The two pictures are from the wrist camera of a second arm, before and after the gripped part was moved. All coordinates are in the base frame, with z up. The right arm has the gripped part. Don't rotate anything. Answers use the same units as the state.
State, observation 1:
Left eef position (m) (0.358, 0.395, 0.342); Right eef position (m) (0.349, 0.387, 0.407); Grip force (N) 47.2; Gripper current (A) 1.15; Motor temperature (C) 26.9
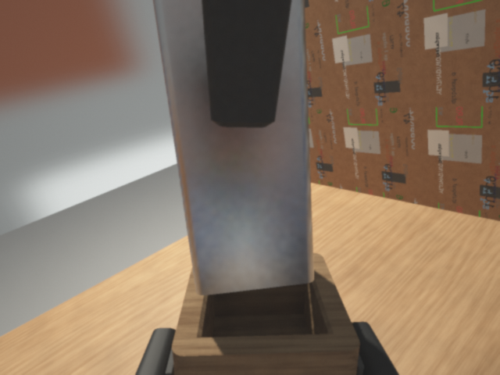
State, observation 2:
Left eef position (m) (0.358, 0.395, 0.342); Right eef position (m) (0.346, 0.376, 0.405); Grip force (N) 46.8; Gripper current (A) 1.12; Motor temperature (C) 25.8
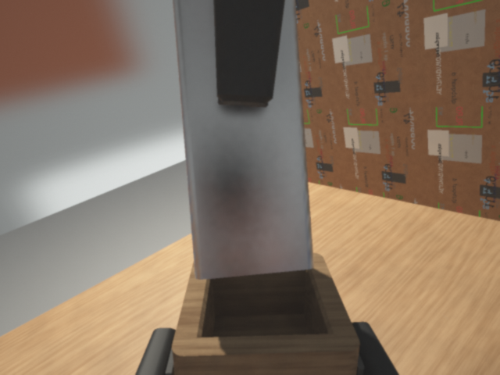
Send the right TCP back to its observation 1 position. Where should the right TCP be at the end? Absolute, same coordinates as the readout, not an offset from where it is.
(0.349, 0.387, 0.407)
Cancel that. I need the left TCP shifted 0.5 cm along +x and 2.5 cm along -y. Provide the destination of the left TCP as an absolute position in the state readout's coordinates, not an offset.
(0.363, 0.370, 0.342)
